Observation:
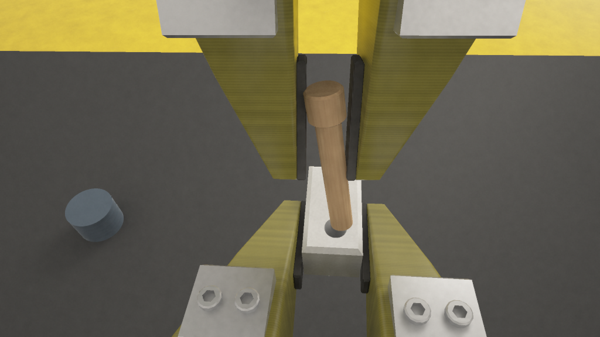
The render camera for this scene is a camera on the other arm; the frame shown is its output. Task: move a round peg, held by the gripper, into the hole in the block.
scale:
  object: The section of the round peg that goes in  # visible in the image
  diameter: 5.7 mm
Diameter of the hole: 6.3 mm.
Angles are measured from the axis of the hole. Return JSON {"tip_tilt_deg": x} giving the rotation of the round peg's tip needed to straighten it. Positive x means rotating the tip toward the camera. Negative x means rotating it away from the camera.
{"tip_tilt_deg": -14}
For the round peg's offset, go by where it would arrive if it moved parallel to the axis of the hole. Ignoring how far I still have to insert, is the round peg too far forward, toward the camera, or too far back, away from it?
It's too far forward.
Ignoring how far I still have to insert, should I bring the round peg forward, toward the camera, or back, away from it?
I should bring it back.
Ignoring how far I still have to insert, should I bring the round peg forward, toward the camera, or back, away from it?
I should bring it back.
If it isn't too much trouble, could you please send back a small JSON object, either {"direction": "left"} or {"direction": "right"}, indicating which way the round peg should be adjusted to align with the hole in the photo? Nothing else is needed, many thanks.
{"direction": "left"}
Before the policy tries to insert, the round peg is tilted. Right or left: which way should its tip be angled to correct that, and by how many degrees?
Left, 8 degrees
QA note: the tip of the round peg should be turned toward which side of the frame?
Left
